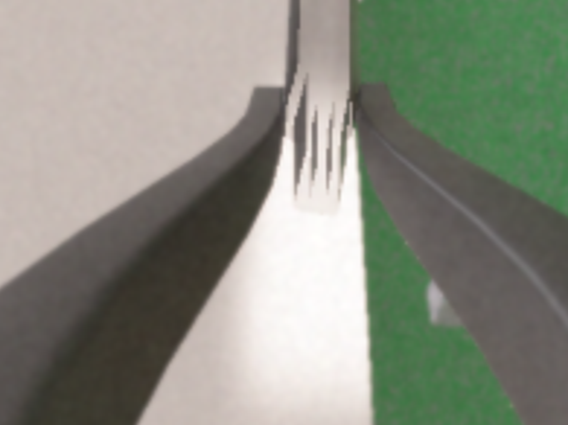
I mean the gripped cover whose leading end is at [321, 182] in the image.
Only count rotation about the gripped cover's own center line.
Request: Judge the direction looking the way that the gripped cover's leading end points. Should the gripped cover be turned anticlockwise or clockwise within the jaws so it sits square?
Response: Anticlockwise
